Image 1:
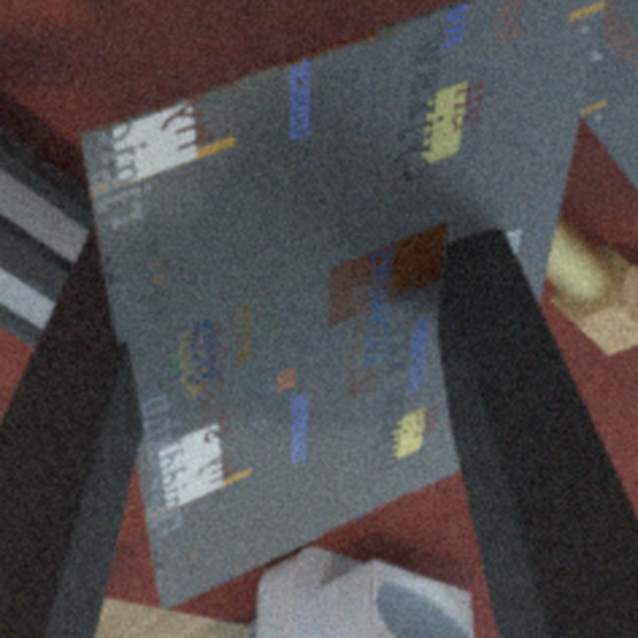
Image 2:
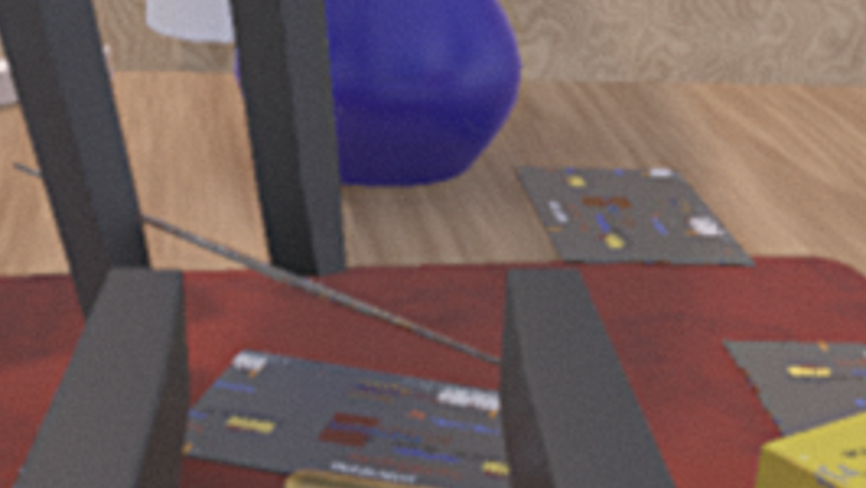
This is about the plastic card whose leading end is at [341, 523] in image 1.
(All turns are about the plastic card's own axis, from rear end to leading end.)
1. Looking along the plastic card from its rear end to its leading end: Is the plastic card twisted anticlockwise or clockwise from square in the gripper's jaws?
anticlockwise
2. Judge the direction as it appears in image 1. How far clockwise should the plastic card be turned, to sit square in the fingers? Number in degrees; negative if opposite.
28
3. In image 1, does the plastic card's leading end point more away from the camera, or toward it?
away
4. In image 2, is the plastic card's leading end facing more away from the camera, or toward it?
toward
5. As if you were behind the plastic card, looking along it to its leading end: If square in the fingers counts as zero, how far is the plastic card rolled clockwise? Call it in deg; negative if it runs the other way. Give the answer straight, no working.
-28
